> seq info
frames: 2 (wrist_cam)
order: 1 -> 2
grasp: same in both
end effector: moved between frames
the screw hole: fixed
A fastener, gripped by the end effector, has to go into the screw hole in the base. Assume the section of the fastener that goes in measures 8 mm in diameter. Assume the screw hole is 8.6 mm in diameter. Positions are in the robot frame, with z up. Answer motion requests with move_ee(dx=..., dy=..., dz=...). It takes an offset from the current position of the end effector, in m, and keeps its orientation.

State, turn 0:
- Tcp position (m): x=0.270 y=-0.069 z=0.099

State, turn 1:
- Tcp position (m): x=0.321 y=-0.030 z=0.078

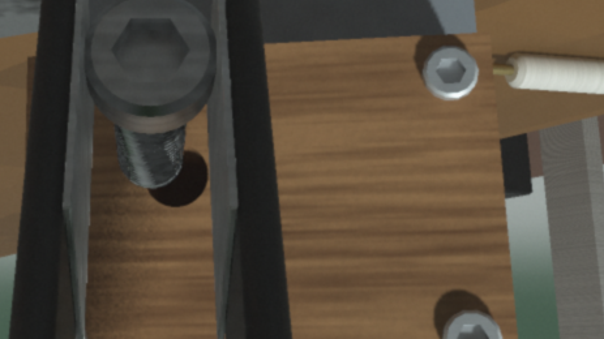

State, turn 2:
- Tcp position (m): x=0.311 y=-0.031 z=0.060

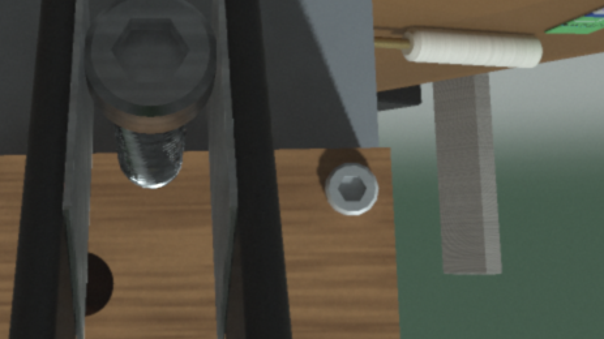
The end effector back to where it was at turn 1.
move_ee(dx=0.010, dy=0.001, dz=0.018)
